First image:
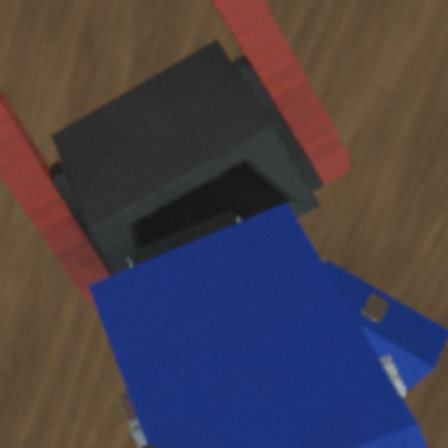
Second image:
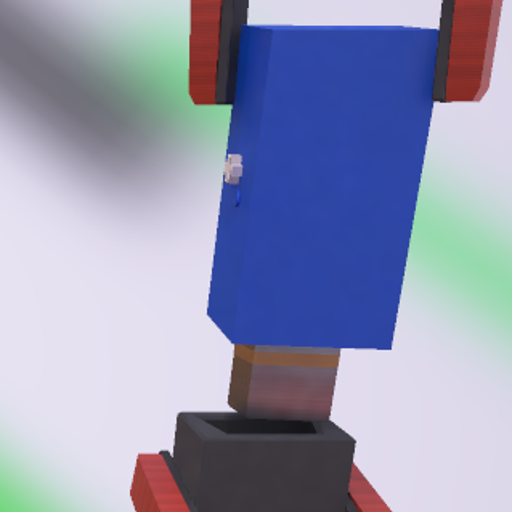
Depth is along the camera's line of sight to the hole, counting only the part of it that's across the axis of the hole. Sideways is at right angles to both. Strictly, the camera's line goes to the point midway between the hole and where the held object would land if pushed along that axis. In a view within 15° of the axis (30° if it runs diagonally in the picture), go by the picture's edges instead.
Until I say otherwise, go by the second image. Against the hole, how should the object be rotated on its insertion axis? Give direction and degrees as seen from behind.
Anticlockwise 7°
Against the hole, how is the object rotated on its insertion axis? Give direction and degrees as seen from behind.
Clockwise 7°
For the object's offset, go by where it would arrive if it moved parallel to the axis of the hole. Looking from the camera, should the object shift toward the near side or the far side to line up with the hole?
Near side
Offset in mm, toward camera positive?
-3 mm
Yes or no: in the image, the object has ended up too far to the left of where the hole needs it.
No
